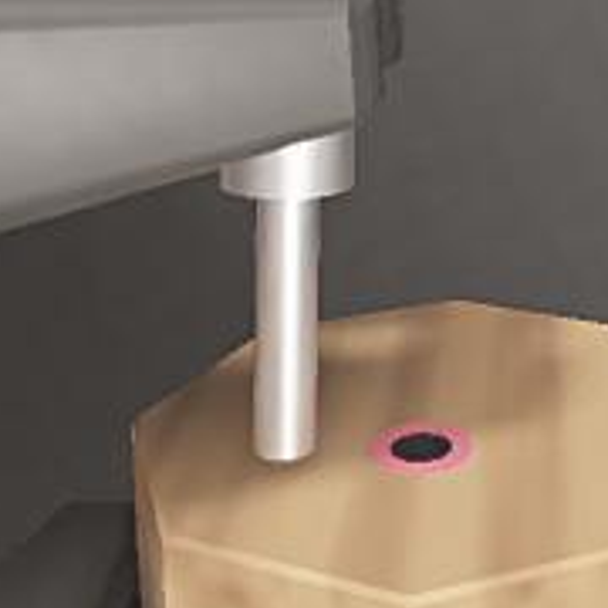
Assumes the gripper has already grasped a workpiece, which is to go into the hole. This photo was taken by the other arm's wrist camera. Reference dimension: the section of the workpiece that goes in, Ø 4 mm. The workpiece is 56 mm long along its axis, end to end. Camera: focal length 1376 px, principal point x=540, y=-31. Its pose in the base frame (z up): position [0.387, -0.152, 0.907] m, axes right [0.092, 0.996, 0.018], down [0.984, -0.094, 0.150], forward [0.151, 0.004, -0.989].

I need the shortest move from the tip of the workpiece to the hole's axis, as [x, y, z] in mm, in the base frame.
[0.8, 8.7, -2.6]

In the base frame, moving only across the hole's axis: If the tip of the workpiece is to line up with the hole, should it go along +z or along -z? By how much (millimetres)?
2.6 mm -z

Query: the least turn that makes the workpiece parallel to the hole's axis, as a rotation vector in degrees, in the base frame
[0, 5, 2]

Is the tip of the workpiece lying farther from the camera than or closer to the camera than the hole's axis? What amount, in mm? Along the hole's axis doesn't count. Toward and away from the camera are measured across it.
1.5 mm closer

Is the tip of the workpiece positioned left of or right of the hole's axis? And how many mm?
9.0 mm left

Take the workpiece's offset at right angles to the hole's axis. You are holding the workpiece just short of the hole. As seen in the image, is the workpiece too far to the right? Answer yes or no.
No

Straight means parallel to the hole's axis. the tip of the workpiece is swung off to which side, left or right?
left

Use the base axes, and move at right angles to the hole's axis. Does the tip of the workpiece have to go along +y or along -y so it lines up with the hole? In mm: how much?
8.7 mm +y

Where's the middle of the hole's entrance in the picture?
x=421, y=448

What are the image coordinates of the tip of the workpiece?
x=284, y=455

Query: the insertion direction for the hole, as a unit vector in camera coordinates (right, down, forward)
[0.00, 0.99, 0.15]

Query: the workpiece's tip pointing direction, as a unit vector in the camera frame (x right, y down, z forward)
[-0.03, 1.00, 0.07]

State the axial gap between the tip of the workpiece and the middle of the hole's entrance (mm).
0.9

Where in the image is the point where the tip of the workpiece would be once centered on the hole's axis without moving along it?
x=421, y=435

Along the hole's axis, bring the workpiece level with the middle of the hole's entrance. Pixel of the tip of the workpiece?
x=284, y=468
